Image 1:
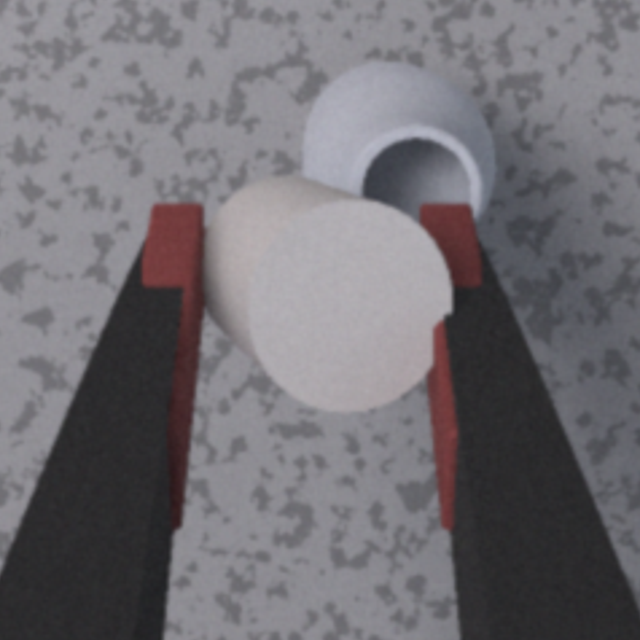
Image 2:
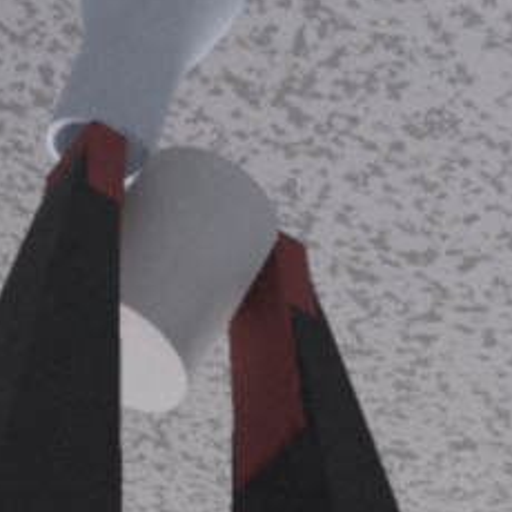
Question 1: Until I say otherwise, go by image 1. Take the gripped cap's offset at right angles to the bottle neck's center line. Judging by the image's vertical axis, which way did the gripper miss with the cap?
Down

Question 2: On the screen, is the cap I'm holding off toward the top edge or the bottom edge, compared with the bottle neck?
bottom

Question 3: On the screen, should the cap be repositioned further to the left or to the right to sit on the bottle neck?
It should be repositioned further to the right.

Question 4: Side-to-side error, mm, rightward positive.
-15.8 mm

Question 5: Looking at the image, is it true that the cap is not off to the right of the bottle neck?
Yes

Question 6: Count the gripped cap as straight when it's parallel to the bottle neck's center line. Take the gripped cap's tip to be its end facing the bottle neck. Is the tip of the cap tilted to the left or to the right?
The tip is tilted to the left.

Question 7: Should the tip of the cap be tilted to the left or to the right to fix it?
The tip should be tilted to the right.

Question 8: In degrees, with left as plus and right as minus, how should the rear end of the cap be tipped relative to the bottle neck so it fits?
+14°
